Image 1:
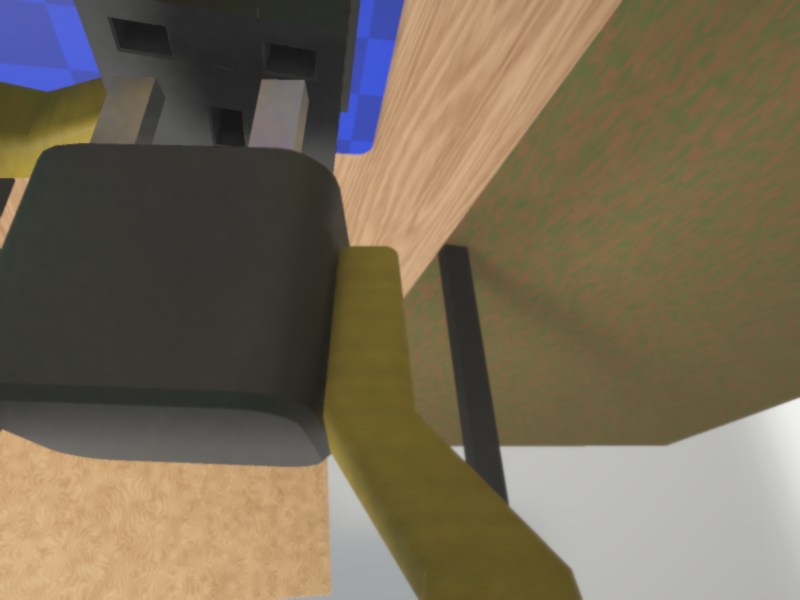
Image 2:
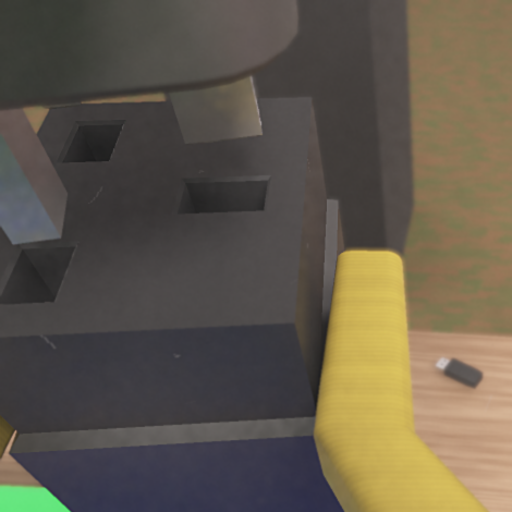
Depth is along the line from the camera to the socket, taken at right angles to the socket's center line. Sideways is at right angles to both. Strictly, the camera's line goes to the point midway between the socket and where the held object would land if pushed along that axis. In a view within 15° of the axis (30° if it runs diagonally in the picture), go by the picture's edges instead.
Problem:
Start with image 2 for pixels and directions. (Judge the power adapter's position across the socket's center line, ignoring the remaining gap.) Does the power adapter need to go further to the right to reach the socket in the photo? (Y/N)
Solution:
N
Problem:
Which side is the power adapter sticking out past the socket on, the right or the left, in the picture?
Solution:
right
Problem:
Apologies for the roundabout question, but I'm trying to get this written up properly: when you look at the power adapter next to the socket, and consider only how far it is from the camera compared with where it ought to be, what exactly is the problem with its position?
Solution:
It's too far from the camera
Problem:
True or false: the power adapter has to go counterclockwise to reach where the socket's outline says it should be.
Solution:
False.
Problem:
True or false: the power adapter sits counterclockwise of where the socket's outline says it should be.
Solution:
True.
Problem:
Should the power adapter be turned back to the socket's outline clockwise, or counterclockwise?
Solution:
clockwise
